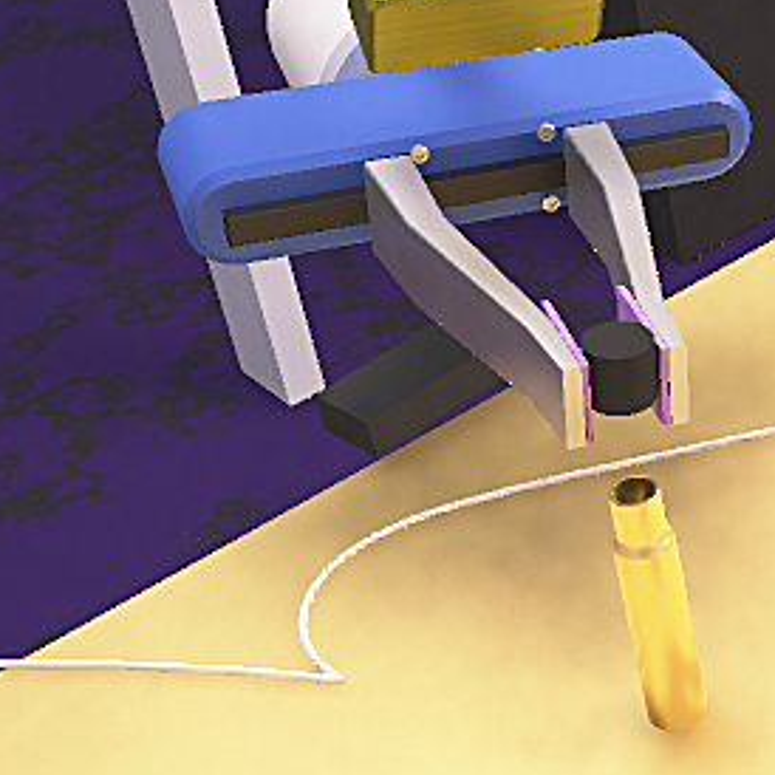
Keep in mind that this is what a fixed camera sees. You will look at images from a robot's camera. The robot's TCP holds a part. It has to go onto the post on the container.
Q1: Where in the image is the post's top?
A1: (633,490)

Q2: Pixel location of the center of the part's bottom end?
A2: (620,397)

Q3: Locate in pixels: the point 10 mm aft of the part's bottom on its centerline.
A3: (618,359)

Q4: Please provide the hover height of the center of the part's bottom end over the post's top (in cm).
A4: 2.37

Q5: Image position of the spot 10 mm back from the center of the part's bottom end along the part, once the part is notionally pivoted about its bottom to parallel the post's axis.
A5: (613,361)

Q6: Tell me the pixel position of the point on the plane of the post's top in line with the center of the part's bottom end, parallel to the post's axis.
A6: (637,478)

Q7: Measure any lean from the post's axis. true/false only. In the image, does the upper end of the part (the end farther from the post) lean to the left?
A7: false

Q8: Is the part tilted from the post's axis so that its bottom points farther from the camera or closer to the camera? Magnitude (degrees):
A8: 2° closer

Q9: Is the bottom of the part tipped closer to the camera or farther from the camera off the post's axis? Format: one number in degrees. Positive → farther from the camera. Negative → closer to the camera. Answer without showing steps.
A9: -2

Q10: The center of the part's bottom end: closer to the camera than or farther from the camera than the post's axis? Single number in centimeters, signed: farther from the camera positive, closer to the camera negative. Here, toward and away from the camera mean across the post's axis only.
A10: 0.42

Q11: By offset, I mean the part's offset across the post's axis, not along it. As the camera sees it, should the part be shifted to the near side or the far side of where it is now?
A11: the near side
